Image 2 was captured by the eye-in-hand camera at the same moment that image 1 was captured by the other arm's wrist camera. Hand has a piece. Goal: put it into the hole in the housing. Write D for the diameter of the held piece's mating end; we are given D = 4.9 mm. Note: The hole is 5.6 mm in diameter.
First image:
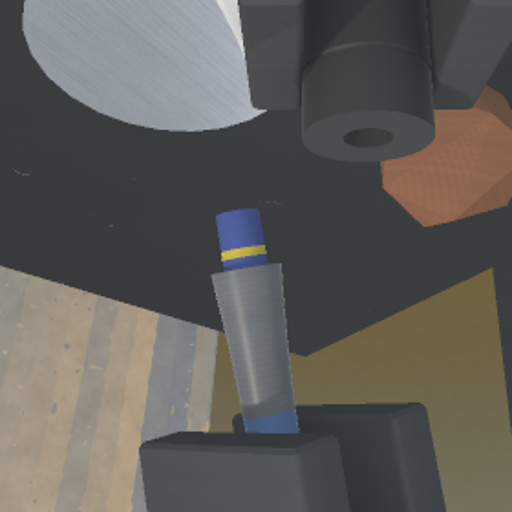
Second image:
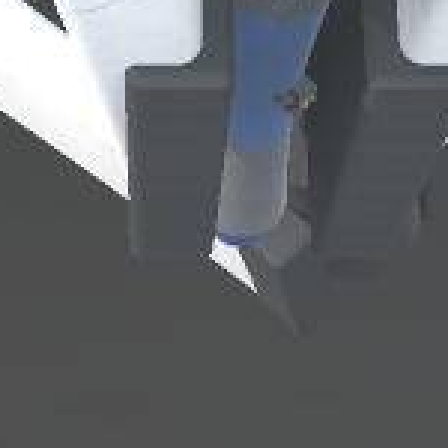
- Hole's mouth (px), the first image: (368, 138)
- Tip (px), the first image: (237, 212)
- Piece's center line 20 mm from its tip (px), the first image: (266, 393)
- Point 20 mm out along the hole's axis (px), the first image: (375, 320)
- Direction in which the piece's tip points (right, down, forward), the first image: [-0.17, -0.97, 0.17]
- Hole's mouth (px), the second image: (326, 122)
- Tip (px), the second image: (237, 223)
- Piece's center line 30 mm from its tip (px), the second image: (263, 62)
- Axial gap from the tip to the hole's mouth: 7.0 mm
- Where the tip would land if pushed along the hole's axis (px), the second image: (251, 252)
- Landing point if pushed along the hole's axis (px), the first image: (238, 154)

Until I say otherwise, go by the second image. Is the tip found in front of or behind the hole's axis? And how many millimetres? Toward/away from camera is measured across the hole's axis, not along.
In front, 10.3 mm

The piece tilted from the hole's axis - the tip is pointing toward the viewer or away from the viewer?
Away

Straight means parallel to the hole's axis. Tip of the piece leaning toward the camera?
No

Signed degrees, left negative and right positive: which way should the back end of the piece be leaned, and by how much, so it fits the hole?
-14°

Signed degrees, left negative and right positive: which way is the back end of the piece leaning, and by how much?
+14°
